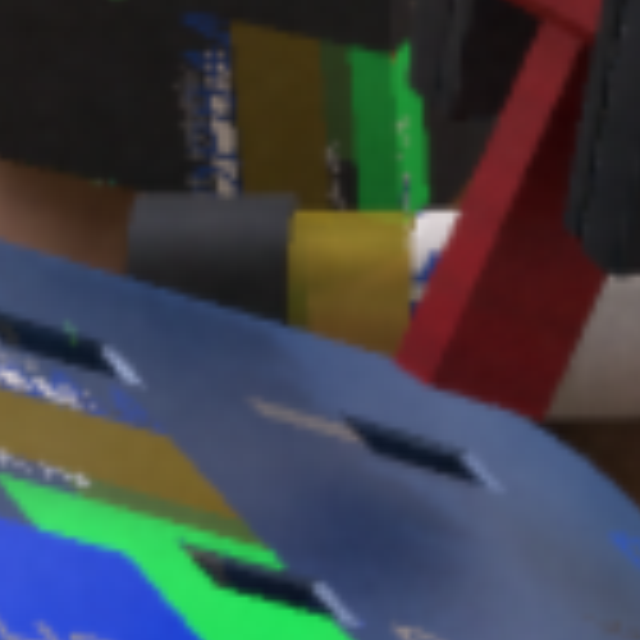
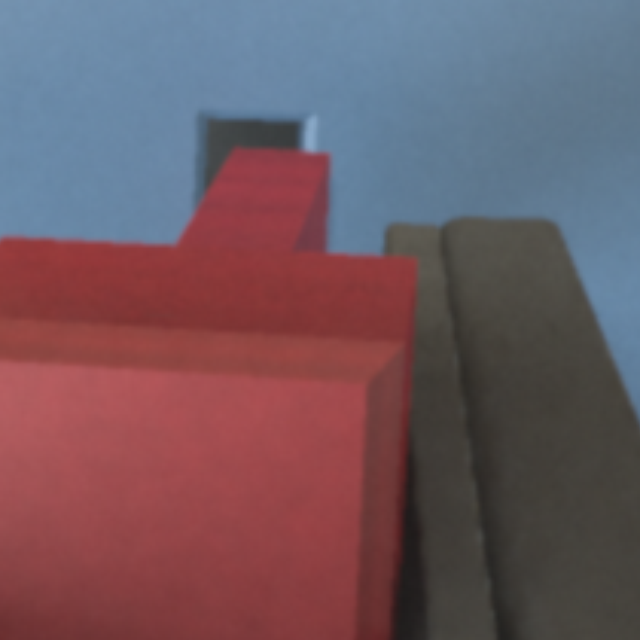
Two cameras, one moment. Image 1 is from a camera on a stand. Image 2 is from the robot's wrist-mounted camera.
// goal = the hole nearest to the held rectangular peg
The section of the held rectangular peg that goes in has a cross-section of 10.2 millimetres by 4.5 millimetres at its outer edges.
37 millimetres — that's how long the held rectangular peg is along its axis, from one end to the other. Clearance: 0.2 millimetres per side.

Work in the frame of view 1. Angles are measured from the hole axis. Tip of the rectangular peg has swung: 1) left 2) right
2
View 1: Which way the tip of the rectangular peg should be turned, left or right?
It should be turned to the left.
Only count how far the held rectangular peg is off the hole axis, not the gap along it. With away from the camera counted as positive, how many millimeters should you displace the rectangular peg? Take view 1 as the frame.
0.9 mm
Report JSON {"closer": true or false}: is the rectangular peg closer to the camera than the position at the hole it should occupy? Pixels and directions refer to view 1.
{"closer": true}
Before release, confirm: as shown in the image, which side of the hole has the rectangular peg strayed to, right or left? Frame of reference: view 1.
Right
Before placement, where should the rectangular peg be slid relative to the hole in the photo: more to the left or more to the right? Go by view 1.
It should be slid more to the left.
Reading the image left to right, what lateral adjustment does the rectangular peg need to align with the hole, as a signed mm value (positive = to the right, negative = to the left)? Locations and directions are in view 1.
-0.7 mm
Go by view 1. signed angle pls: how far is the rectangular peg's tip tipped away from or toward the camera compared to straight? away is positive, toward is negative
-7°
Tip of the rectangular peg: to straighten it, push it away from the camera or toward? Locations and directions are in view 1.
Away
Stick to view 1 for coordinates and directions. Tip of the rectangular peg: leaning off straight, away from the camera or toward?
Toward
